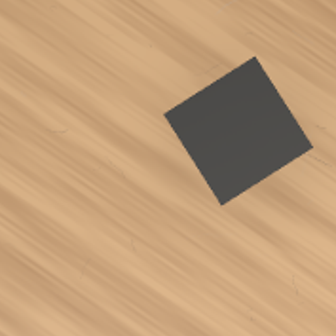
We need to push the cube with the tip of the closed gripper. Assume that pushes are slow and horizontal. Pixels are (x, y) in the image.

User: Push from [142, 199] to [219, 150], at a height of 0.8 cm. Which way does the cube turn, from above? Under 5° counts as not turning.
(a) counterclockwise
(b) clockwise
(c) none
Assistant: c
